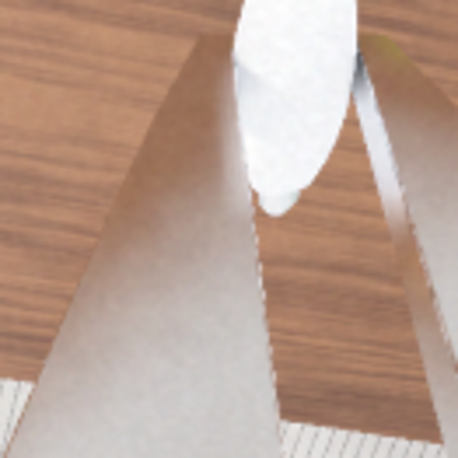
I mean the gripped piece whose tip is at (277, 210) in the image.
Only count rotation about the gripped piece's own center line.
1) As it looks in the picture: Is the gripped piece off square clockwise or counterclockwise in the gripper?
counterclockwise
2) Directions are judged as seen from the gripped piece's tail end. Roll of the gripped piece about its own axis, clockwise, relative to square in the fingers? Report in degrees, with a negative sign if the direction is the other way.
-17
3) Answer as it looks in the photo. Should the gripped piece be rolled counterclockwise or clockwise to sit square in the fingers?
clockwise
